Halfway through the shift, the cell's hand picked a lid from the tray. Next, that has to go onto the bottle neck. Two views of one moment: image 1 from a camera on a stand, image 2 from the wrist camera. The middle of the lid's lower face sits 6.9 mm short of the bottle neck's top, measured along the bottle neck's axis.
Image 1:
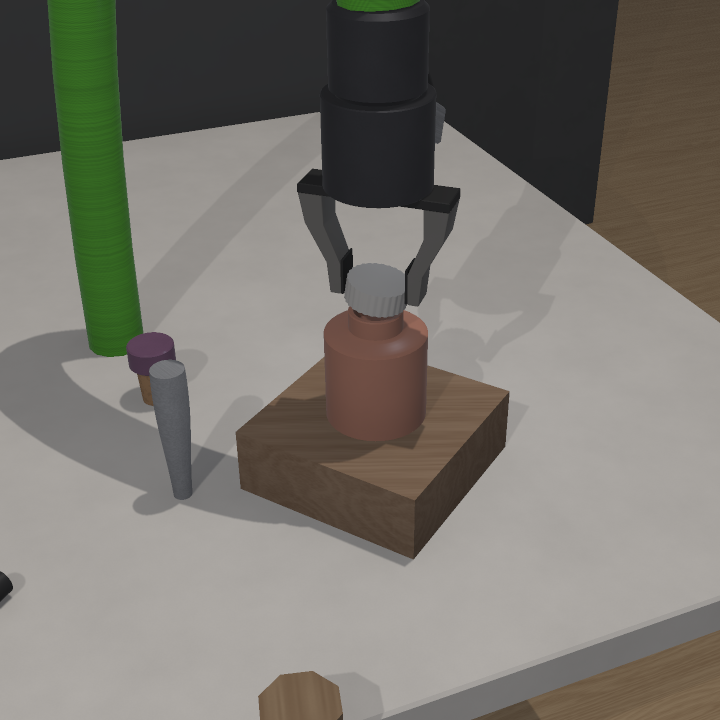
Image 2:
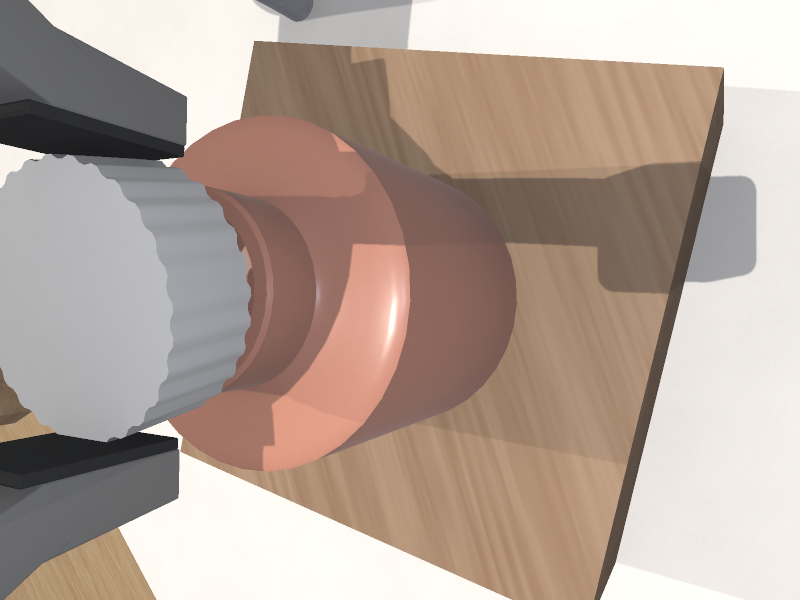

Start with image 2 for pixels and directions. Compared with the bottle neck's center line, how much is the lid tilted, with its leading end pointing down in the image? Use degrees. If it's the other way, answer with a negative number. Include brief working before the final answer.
Leading end at [150, 289]
10 mm back along its center line: [92, 298]
If it were straight, that would be at [92, 287]
The difference has a component of 11.4 px down in the image
At about 7.33 px/mm, that's 11.4 / 7.33 = 1.6 mm
Its back end leans asin(1.6 / 10) = 9° that way, so its leading end points up in the image
Final answer: -9
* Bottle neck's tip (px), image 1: [375, 309]
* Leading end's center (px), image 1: [375, 299]
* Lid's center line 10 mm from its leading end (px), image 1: [377, 285]
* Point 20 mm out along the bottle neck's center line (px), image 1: [375, 280]
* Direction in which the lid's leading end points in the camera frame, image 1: [-0.14, 0.80, 0.58]
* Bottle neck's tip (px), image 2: [185, 290]
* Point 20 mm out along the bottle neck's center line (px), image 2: [72, 286]
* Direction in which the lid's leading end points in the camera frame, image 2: [0.45, -0.14, 0.88]
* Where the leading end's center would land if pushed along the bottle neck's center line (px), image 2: [184, 290]
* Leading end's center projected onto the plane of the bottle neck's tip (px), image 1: [375, 309]
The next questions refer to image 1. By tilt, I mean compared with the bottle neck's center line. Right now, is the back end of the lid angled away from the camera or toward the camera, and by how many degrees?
Toward the camera, 3 degrees
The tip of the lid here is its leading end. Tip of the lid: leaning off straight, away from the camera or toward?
Away
